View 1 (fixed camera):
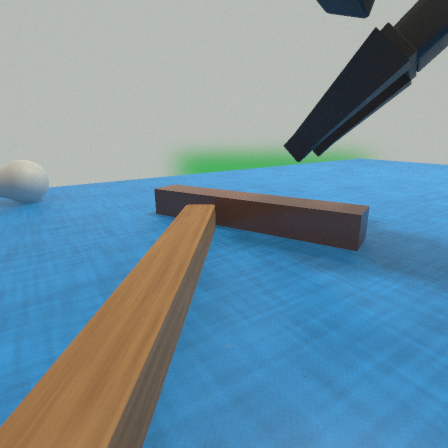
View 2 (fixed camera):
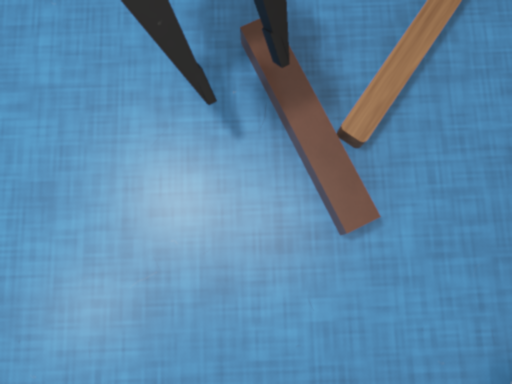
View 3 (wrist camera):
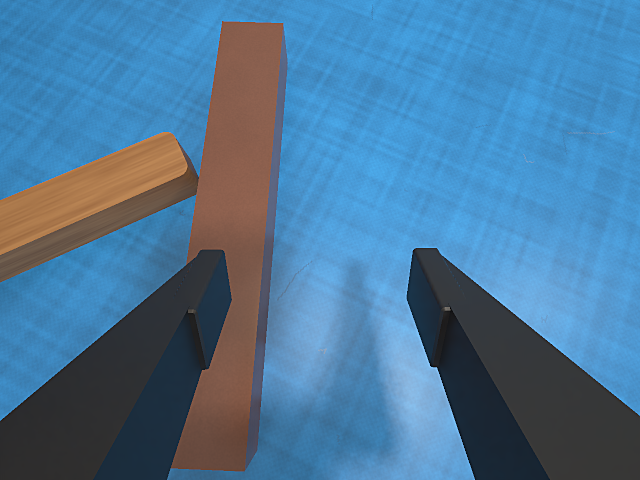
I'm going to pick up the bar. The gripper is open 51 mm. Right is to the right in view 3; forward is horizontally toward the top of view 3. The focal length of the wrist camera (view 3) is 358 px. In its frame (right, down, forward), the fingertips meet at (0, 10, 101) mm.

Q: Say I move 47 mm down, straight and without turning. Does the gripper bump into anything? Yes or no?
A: Yes

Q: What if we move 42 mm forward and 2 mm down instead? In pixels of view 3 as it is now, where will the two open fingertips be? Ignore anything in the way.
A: (239, 149) and (398, 147)

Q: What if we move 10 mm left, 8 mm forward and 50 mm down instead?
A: (234, 279) and (354, 278)

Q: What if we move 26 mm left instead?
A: (137, 275) and (318, 274)

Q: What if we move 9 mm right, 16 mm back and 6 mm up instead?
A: (252, 334) and (453, 332)

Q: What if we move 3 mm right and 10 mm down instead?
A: (247, 282) and (411, 280)

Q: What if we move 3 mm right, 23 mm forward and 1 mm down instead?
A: (246, 201) and (414, 200)
